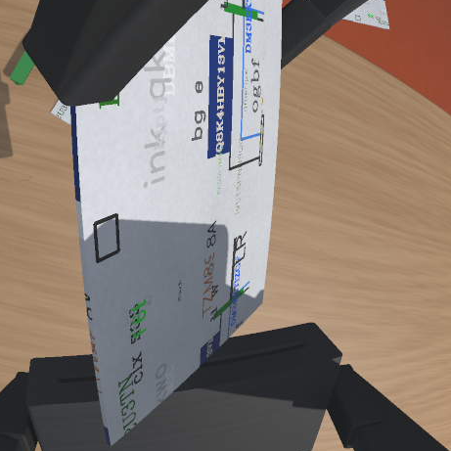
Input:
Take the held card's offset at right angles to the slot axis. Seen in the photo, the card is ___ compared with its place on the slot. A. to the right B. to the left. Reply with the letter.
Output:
A

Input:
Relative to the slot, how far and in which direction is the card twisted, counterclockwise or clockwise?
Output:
It's twisted 41° counterclockwise.

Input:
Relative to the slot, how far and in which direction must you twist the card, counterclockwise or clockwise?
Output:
Twist it 41° clockwise.

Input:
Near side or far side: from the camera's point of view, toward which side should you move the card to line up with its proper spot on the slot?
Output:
Far side

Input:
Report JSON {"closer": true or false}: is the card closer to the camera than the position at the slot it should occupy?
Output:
{"closer": true}

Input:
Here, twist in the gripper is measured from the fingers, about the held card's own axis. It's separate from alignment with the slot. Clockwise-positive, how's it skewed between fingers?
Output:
+9°
